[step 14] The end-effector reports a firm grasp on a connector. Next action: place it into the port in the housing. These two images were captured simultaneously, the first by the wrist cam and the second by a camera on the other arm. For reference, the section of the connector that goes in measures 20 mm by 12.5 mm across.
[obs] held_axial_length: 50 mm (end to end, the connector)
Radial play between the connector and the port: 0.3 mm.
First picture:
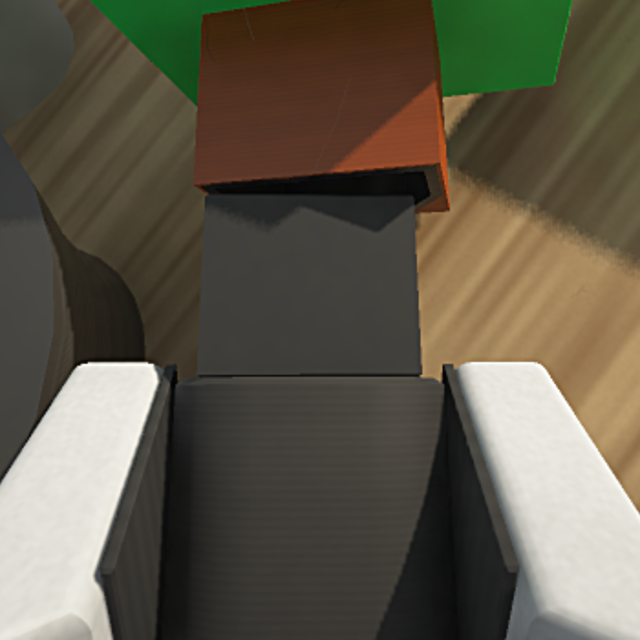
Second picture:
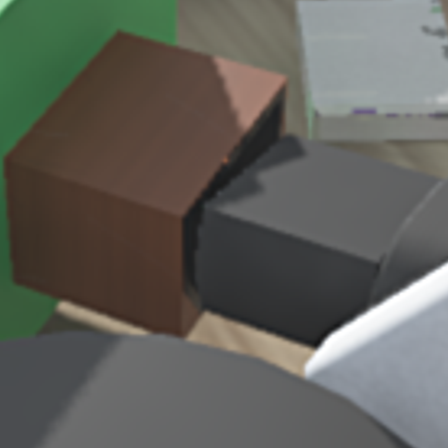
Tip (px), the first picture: [309, 211]
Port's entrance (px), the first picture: [330, 198]
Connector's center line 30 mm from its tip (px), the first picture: [309, 523]
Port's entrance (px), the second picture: [235, 208]
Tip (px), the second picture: [237, 225]
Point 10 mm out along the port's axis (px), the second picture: [331, 238]
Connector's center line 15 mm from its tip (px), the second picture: [385, 272]
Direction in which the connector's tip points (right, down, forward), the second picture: [-0.85, -0.26, 0.46]
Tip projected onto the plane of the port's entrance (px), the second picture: [225, 221]
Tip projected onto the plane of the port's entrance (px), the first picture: [309, 200]

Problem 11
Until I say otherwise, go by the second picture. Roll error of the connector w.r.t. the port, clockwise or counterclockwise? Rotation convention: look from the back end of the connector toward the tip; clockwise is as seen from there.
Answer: Clockwise

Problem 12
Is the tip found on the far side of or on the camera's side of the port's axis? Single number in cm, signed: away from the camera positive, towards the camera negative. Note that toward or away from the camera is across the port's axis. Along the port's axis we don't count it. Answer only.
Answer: -0.17

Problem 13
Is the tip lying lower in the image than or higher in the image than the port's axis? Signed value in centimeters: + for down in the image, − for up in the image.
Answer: 0.15

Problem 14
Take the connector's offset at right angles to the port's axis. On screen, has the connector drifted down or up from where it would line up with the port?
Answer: Down
